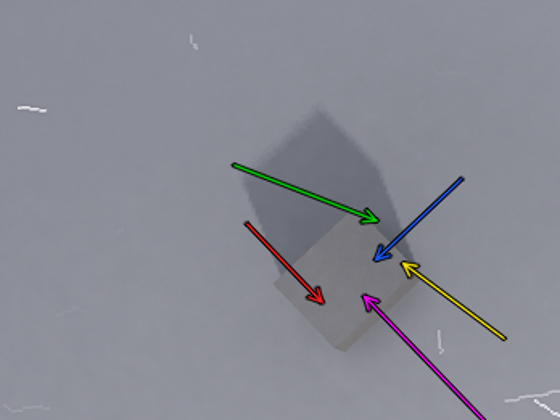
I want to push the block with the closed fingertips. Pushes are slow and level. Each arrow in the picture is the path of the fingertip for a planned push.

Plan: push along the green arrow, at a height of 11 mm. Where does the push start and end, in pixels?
From (233, 165) to (376, 220)

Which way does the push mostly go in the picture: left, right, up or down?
right

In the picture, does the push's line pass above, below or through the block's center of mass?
Above it

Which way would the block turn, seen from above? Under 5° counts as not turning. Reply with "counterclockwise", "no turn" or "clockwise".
clockwise
